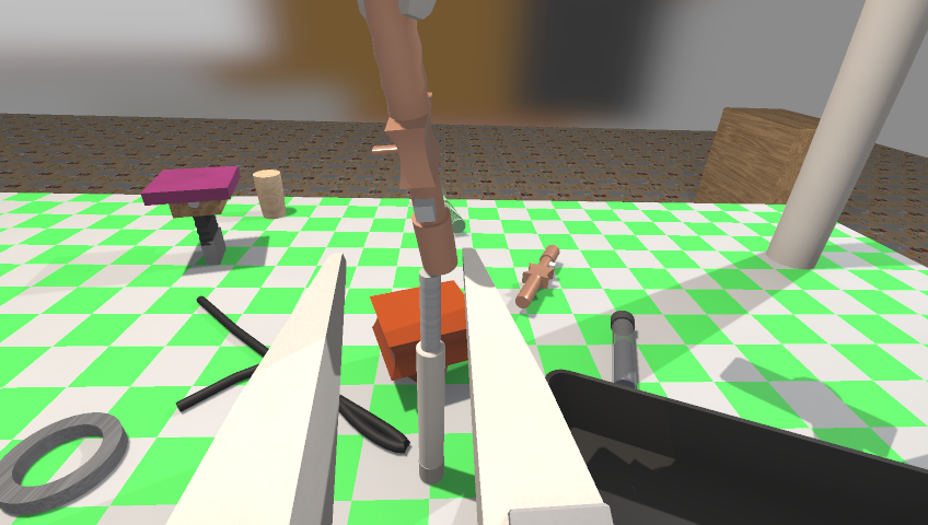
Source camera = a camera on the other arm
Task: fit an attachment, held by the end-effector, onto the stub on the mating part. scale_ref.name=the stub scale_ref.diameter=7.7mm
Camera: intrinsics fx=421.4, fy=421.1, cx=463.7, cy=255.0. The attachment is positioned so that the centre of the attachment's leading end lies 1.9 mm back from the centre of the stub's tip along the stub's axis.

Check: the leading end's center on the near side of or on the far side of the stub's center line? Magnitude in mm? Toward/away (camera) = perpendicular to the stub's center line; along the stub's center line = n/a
3.1 mm to the far side
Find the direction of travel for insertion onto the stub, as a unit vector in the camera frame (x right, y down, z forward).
[-0.03, 0.88, 0.48]
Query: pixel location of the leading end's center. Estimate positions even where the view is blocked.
[440, 263]
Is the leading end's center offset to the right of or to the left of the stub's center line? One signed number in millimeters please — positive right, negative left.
3.6
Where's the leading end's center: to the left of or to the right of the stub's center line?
right
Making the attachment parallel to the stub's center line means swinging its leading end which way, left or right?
left
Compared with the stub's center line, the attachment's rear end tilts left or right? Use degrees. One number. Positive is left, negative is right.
9
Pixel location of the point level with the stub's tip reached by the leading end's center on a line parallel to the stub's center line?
[440, 267]
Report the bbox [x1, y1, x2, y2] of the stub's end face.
[419, 266, 441, 278]
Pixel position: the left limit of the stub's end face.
[419, 272]
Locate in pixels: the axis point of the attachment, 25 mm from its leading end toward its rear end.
[429, 207]
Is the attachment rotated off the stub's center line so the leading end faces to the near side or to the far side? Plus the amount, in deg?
14 degrees to the far side
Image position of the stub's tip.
[430, 272]
